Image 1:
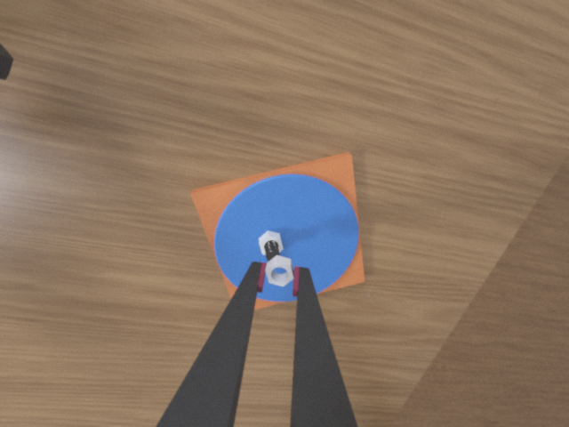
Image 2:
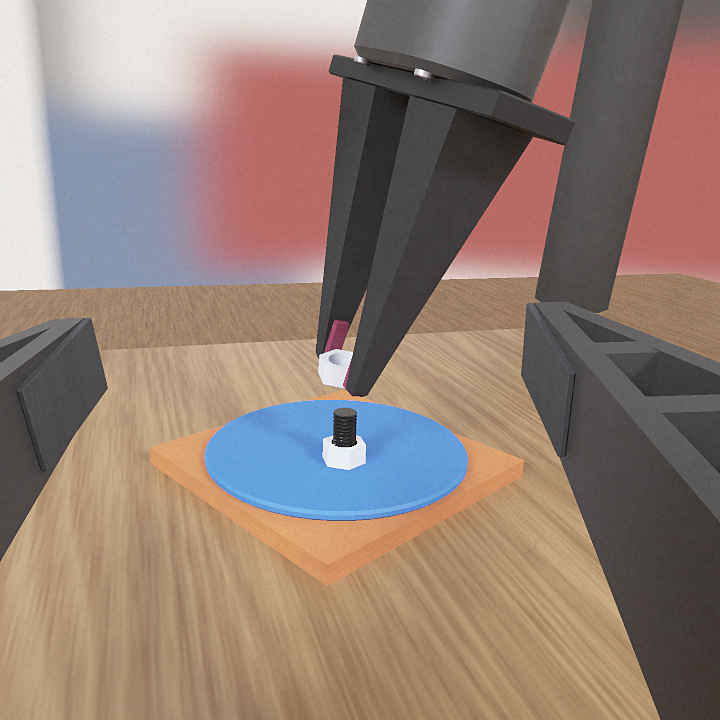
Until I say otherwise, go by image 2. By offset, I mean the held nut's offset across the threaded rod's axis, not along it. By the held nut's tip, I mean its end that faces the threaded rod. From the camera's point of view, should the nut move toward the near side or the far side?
Toward the near side.

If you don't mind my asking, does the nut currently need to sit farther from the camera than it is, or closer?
closer

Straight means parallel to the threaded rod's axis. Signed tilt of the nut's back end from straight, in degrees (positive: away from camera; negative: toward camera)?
-10°

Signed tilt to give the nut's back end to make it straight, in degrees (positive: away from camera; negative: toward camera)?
+10°

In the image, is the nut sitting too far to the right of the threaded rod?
No

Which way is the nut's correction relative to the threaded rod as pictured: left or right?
Right

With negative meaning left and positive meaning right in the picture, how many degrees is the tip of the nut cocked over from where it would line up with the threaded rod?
-3°
